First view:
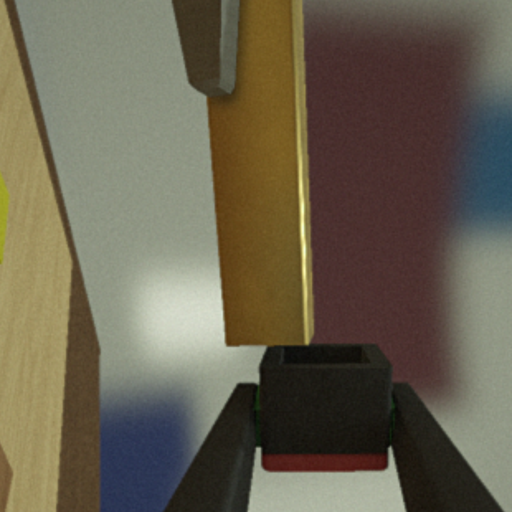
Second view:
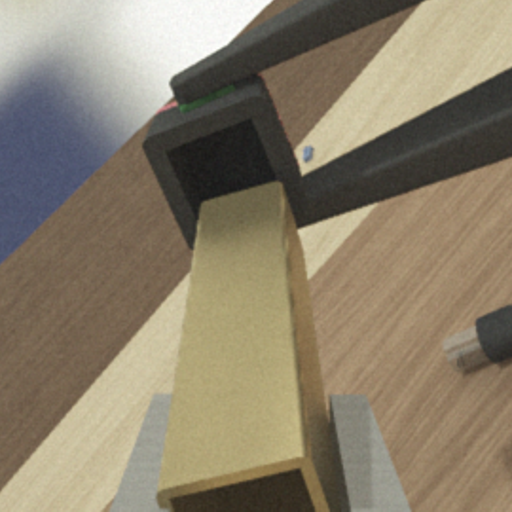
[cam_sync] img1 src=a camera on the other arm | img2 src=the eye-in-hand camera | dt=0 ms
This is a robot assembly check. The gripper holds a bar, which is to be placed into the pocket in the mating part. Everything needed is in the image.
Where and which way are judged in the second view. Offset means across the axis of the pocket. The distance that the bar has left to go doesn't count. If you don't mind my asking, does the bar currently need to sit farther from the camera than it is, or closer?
closer
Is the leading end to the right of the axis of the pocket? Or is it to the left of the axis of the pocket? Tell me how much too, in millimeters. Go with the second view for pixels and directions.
Right, 6.6 mm
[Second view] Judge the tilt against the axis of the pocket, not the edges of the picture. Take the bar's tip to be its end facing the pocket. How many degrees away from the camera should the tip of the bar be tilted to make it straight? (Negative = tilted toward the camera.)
2°
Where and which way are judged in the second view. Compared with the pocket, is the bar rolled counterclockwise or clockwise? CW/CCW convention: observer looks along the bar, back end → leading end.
Clockwise
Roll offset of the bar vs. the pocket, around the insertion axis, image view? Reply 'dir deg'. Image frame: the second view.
cw 5
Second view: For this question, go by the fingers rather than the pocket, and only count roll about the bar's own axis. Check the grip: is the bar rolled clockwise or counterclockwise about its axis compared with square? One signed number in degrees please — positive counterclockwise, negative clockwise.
17
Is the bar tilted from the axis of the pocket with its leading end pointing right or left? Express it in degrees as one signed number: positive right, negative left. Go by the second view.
0
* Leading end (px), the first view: (272, 339)
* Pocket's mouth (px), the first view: (323, 354)
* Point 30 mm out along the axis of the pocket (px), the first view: (324, 233)
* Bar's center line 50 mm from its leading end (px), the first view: (260, 124)
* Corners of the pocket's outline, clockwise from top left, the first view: (283, 346), (361, 346), (371, 363), (279, 363)
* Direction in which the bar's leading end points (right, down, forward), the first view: [0.04, 0.97, 0.22]
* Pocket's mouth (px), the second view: (225, 175)
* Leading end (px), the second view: (252, 228)
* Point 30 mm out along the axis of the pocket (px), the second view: (221, 232)
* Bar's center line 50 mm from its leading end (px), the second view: (253, 376)
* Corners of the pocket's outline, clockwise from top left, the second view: (165, 151), (251, 117), (285, 199), (201, 230)
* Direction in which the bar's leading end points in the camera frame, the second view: [0.02, -0.27, 0.96]
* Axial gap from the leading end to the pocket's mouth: 4.3 mm
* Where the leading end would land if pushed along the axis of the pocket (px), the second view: (252, 220)
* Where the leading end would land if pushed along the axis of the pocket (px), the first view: (272, 355)
